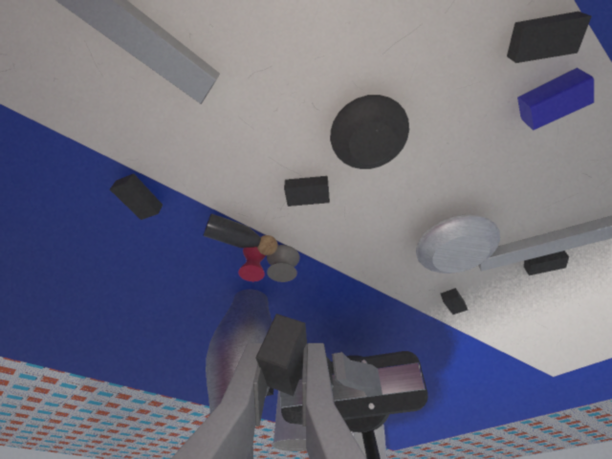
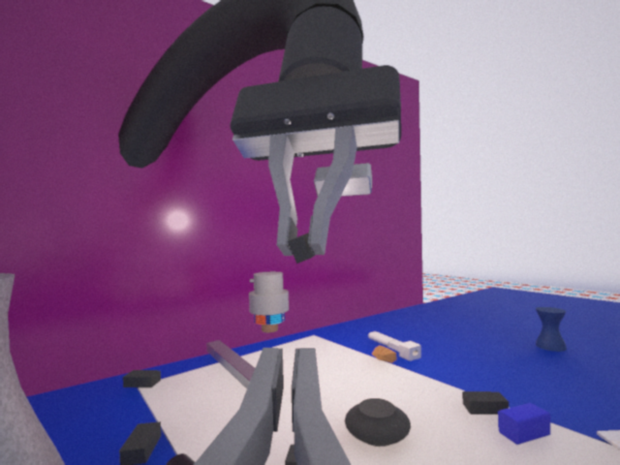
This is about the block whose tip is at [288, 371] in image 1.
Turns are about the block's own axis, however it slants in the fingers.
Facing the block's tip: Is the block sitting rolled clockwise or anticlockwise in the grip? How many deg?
19.7° anticlockwise

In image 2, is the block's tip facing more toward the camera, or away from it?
Toward
